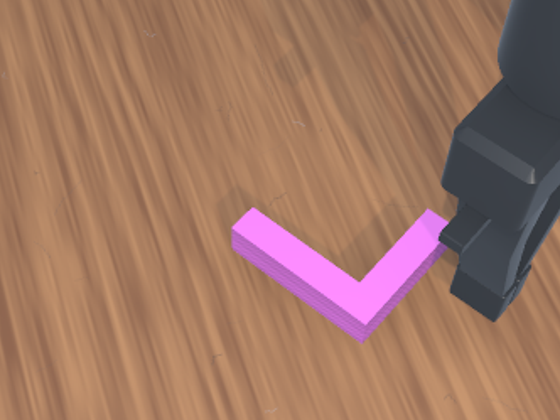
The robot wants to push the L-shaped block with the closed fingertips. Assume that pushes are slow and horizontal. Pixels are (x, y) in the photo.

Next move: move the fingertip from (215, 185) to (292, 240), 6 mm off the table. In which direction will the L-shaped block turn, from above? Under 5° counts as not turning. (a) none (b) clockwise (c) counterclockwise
a
